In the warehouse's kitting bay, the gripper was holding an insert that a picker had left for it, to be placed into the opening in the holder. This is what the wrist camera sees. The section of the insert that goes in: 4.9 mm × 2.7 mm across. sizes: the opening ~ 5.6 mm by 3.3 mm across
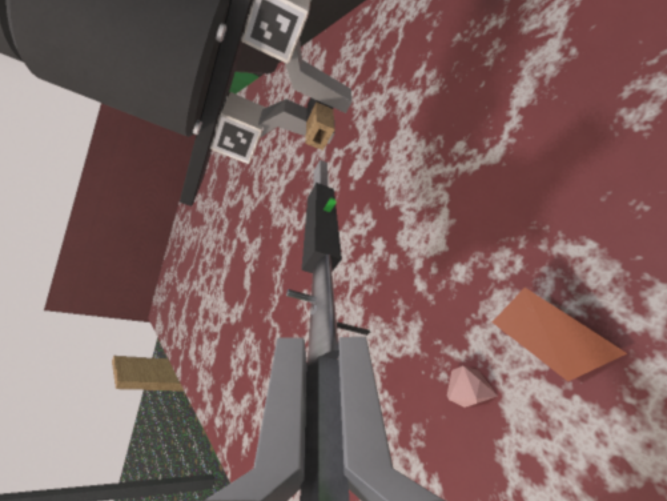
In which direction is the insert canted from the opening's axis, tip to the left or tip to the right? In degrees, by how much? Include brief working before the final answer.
Tip at [320, 166]
50 mm back along its center line: [321, 295]
If it were straight, that would be at [321, 295]
The difference has a component of 0.2 px to the left
At about 4.39 px/mm, that's 0.2 / 4.39 = 0.0 mm
Its back end leans asin(0.0 / 50) = 0° that way
Answer: 0 deg

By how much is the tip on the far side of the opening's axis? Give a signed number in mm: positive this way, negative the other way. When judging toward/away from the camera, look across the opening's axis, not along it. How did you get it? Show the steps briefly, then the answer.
Tip at [320, 166], opening at [319, 136]
Gap along the axis ≈ 18.6 mm
Pushed straight in, it lands at [320, 136]
Its miss has a component of 0.5 px nearer to the camera
Scale that way ≈ 2.54 px/mm
Offset = 0.5 / 2.54 = 0.2 mm
Answer: -0.2

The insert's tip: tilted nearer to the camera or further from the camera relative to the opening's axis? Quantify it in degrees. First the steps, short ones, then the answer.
If it were straight, the insert would be seen about 35° from end-on
It's seen about 35° from end-on
Its back end leans 35 - 35 = 0°
Answer: 0 deg

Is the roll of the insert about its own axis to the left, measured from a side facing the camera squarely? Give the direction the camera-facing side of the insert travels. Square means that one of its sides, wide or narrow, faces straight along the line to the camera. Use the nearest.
No

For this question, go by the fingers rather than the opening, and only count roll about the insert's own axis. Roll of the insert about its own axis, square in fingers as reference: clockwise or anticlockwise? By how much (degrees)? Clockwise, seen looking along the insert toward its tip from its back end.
27 deg clockwise

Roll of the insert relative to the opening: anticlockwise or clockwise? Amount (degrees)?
0 deg
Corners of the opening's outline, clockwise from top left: [318, 128], [327, 131], [320, 144], [312, 141]
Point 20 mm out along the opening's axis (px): [320, 169]
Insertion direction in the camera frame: [0.01, -0.73, 0.69]
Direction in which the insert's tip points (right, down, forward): [0.01, -0.73, 0.69]
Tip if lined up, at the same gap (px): [320, 167]
